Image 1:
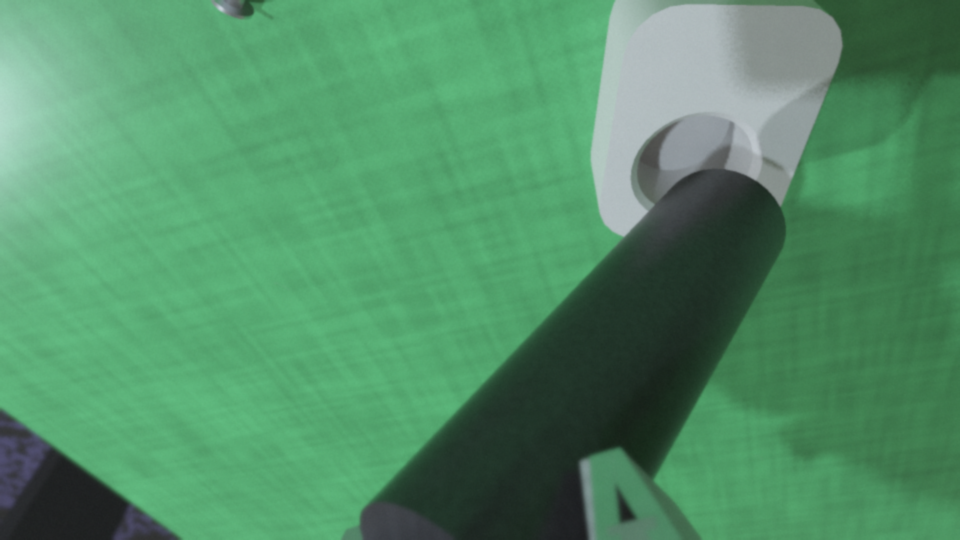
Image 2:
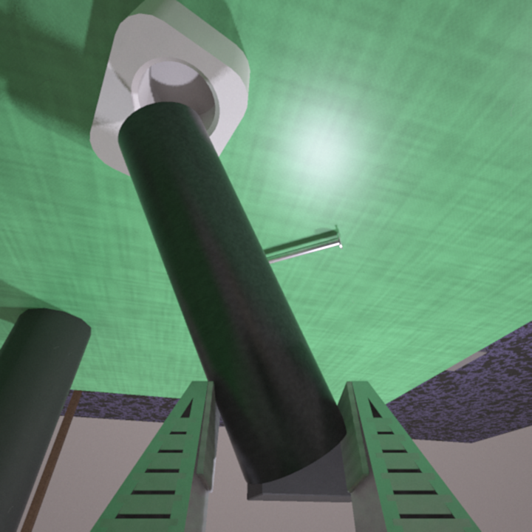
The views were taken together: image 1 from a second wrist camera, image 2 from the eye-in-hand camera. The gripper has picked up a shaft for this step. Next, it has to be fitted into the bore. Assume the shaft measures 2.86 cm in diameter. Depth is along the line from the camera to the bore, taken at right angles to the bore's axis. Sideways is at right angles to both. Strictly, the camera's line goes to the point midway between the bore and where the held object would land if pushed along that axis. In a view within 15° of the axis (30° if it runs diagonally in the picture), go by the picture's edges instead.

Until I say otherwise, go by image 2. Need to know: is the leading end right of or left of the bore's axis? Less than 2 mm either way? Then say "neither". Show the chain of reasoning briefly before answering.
Leading end at (162, 137), bore at (176, 106)
Gap along the axis ≈ 24.0 mm
Pushed straight in, it lands at (175, 105)
Its miss has a component of 1.0 px left
Scale that way ≈ 2.86 px/mm
Offset = 1.0 / 2.86 = 0.3 mm
Answer: neither
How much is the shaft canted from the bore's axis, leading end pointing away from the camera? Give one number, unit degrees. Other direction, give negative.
-6
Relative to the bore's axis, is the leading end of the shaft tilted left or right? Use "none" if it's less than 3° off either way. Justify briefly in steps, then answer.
Leading end at (162, 137)
50 mm back along its center line: (217, 266)
If it were straight, that would be at (119, 243)
The difference has a component of 104.1 px right
At about 3.84 px/mm, that's 104.1 / 3.84 = 27.1 mm
Its tail end leans asin(27.1 / 50) = 33° that way, so its leading end points left
Answer: Left
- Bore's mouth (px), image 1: (695, 170)
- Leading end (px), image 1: (719, 226)
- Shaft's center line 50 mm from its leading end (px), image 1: (629, 346)
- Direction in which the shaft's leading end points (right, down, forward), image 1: [0.58, -0.48, 0.66]
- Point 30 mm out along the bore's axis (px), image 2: (159, 147)
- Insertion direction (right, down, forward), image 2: [0.00, -0.77, 0.64]
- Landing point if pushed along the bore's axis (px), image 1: (696, 170)
